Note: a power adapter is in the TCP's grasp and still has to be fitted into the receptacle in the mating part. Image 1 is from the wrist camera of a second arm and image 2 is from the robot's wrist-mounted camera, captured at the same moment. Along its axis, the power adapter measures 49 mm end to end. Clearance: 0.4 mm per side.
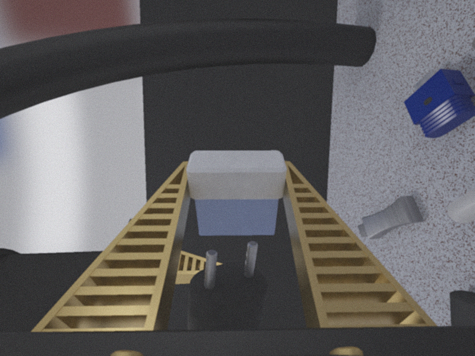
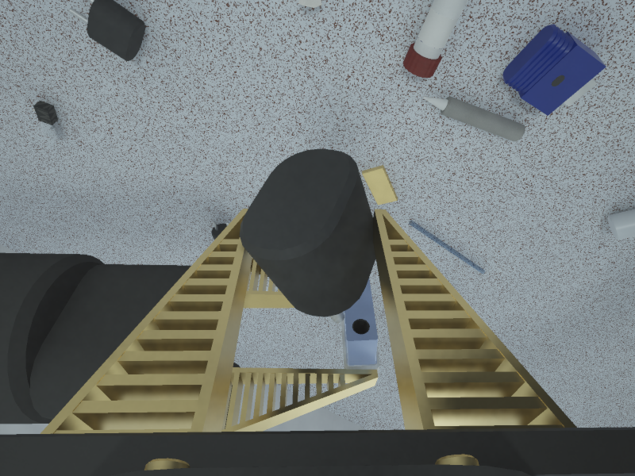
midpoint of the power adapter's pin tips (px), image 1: [233, 247]
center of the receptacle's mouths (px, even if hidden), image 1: [236, 225]
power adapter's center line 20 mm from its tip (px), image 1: [229, 284]
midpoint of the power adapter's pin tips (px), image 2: [348, 292]
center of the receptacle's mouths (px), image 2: [358, 303]
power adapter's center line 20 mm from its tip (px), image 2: [331, 261]
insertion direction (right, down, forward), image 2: [0.07, 0.70, 0.71]
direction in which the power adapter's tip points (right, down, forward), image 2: [0.31, 0.59, 0.75]
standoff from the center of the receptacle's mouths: 9 mm
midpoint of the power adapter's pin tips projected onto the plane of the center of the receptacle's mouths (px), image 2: [348, 307]
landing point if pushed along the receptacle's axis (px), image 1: [233, 232]

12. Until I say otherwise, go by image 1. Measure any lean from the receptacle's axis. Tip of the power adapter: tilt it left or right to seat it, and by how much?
Left by 6°

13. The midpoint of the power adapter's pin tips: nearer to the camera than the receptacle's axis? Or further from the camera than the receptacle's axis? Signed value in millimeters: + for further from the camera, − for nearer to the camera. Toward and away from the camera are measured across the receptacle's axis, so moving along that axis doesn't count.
-4

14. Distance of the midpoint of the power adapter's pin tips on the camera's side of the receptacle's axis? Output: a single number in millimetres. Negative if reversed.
4

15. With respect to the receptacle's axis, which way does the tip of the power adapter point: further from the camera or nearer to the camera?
further

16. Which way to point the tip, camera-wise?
Toward the camera.

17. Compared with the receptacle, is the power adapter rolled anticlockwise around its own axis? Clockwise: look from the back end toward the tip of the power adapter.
no

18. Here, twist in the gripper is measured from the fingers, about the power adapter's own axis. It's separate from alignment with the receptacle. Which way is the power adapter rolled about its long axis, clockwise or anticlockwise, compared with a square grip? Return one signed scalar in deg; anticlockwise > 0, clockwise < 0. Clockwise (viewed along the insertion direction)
-24

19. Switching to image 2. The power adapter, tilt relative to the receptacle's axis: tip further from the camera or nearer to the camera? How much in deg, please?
7 deg further
